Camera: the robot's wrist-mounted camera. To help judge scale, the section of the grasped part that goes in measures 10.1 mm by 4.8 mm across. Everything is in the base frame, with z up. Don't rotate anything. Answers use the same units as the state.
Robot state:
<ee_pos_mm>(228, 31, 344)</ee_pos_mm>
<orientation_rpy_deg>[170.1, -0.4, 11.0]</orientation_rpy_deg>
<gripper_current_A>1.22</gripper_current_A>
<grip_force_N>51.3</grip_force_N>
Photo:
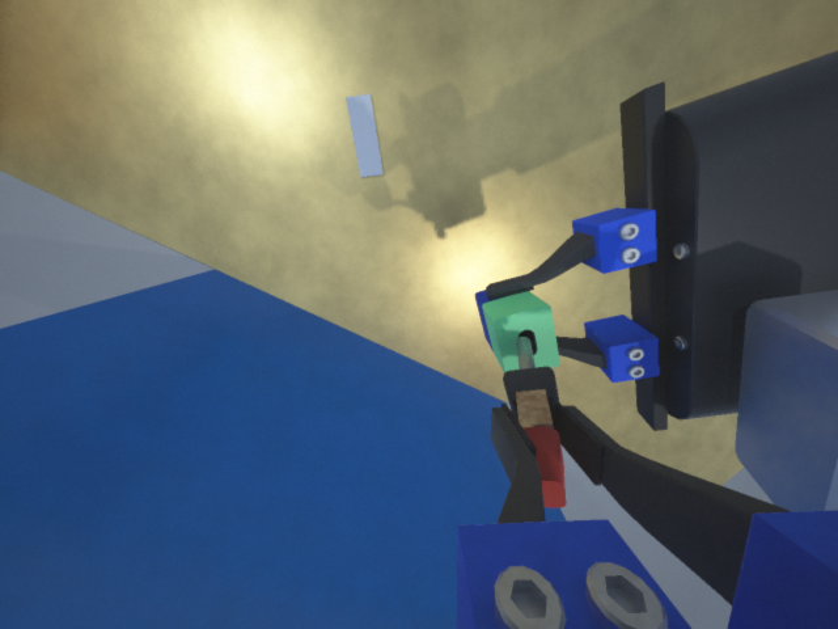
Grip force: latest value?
51.3 N
